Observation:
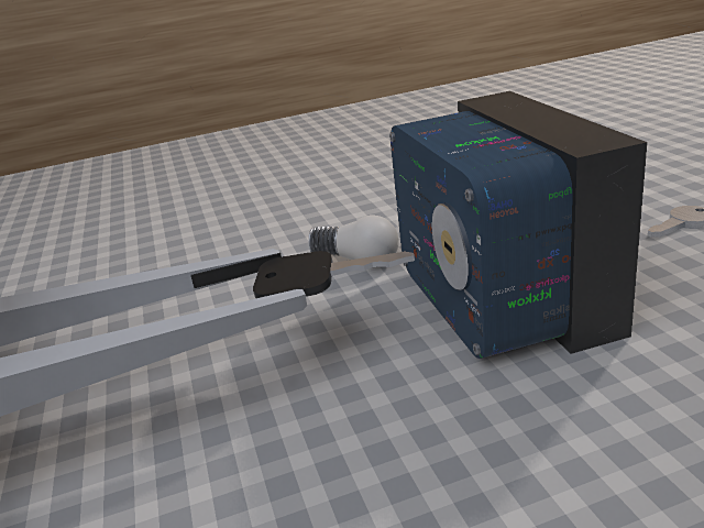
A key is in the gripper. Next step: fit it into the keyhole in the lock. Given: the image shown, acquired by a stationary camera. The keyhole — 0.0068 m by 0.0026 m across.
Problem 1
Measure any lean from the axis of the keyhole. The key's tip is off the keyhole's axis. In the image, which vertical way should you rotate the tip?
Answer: Up
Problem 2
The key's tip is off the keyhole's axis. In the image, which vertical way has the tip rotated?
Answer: Down
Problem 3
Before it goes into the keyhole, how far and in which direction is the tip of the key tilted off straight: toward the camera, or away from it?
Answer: 17° toward the camera
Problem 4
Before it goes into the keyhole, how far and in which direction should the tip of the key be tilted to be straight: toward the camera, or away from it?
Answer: 17° away from the camera
